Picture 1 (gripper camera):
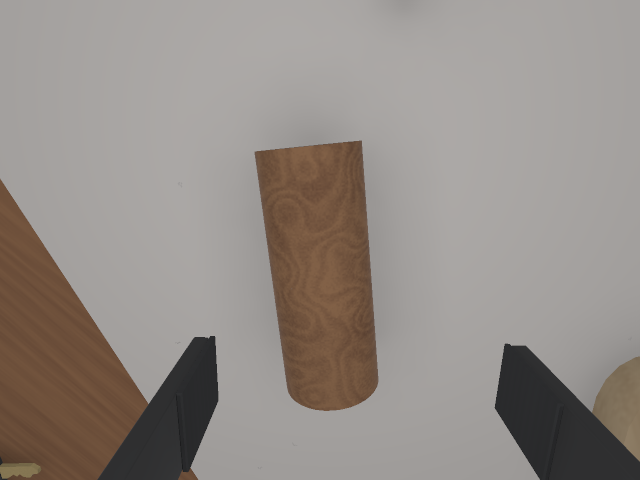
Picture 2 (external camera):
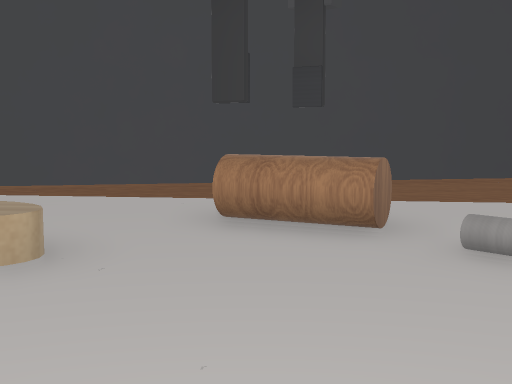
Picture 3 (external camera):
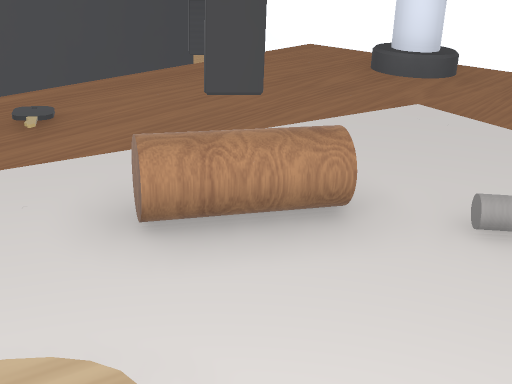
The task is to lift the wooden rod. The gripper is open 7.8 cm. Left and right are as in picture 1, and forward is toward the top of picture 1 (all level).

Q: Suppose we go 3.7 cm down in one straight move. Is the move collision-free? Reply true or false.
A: true
